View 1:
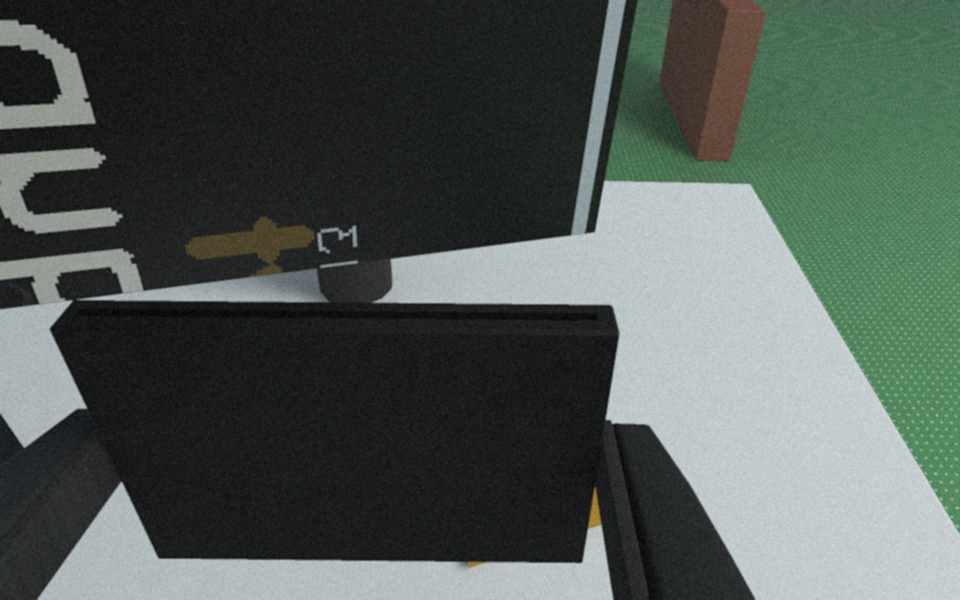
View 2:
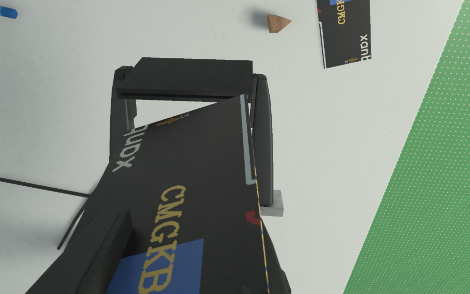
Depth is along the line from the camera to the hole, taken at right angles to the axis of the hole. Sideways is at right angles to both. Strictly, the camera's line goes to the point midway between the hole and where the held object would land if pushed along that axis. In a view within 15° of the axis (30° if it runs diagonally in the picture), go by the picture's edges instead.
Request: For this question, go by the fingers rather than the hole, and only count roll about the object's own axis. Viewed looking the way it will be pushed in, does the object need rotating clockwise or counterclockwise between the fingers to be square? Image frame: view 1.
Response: clockwise
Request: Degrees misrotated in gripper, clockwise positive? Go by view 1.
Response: -18°
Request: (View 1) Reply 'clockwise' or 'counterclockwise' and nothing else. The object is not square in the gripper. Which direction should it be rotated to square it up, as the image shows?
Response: clockwise
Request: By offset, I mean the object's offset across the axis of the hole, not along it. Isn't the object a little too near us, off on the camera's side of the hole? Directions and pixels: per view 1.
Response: Yes
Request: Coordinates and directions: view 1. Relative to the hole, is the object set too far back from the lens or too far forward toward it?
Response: Too far forward toward the lens, 4.0 mm.
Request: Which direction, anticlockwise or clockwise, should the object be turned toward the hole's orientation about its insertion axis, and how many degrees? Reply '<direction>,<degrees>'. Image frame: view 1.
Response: clockwise,20
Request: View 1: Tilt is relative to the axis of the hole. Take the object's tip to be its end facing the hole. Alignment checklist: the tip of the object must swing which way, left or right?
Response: right
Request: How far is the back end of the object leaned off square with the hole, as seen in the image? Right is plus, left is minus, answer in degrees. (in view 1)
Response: 3°
